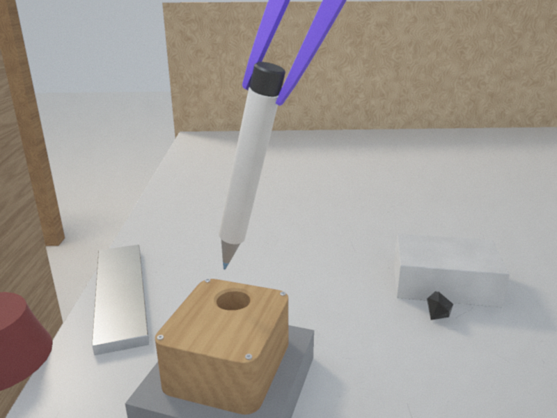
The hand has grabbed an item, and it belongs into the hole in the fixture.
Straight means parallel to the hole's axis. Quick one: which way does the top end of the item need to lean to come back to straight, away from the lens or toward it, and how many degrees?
Away from the lens, 8°

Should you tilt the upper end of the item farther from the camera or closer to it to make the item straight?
farther

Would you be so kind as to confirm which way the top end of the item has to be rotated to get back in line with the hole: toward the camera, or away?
Away

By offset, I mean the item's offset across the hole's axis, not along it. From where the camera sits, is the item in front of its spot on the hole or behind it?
behind

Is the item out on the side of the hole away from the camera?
Yes

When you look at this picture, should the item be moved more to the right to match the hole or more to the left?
right

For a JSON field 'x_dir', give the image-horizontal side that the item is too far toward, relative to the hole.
left

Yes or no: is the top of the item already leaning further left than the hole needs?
no

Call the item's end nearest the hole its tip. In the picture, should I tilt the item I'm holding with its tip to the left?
No
